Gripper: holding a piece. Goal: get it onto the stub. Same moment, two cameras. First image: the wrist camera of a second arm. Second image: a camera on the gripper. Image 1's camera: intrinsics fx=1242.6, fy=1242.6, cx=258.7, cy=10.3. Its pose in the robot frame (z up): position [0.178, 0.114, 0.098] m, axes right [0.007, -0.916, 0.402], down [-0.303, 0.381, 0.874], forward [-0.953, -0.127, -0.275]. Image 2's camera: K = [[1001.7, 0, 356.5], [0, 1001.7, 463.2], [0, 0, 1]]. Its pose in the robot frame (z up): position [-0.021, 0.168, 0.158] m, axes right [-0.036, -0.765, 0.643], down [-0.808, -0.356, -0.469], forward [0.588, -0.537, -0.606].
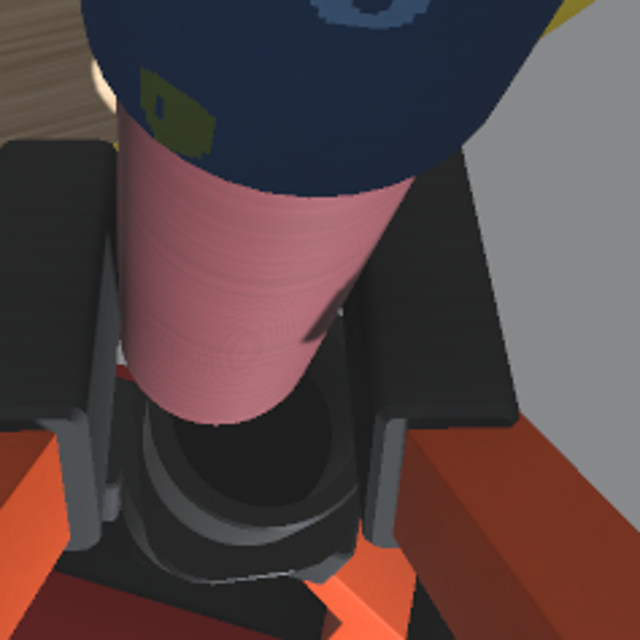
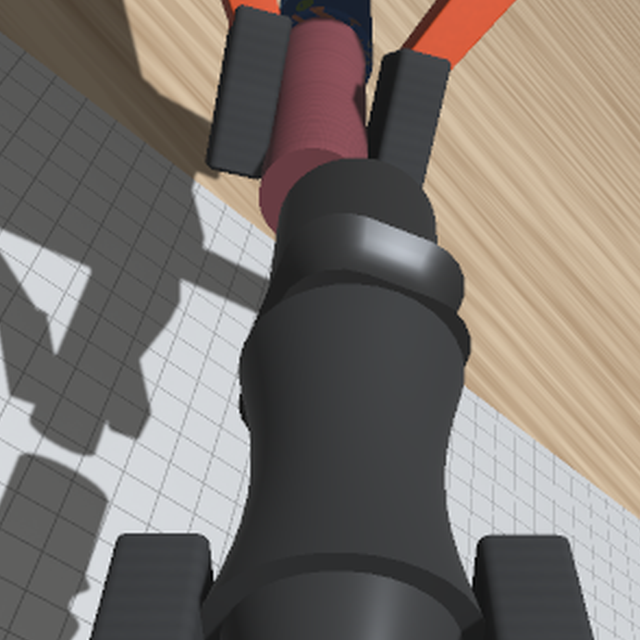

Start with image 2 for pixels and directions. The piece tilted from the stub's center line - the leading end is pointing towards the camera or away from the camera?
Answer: Towards
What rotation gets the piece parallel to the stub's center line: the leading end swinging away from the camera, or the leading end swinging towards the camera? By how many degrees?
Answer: Away, 2 degrees
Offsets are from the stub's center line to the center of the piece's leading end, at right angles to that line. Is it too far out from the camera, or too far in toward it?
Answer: Too far in toward the camera, 2.2 mm.
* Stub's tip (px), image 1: [217, 323]
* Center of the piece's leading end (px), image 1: [267, 403]
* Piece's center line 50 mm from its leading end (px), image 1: [218, 472]
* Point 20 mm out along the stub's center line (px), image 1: [201, 382]
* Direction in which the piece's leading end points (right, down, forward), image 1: [0.11, -0.44, -0.89]
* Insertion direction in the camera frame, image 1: [0.10, -0.48, -0.87]
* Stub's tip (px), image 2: [313, 200]
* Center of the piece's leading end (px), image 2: [357, 229]
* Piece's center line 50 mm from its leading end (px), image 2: [345, 539]
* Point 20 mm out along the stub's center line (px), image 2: [308, 282]
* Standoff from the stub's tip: 11.3 mm
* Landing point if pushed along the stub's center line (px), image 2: [356, 186]
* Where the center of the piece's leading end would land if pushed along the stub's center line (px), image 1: [283, 371]
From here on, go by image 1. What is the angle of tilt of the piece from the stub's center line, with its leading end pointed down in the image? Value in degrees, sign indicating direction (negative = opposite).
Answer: +2
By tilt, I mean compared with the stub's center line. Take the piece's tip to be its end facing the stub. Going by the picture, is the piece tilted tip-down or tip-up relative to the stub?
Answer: tip-down
